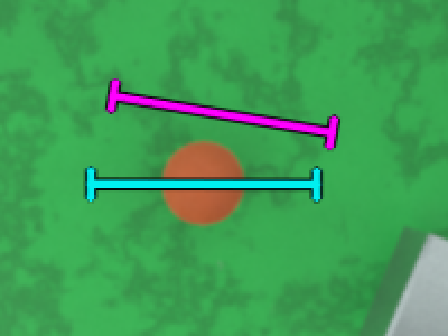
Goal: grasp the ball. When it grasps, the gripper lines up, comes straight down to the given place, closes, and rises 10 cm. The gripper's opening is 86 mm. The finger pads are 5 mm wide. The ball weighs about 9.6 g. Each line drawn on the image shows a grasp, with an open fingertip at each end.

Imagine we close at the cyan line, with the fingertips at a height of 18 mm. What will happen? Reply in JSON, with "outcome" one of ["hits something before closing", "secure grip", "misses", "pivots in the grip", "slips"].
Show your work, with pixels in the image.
Open fingertips: [90, 183] and [316, 184]
Way in: clear.
The fingers overlap it by 13 mm from their tips.
Width at the pads: 30 mm
Once gripped, the pads press on it about 10° from head-on.
Weight: about 9.6 g
Center of mass: [203, 183], 1 mm horizontally from the middle of where it's gripped
The pads can hold that.
Answer: {"outcome": "secure grip"}
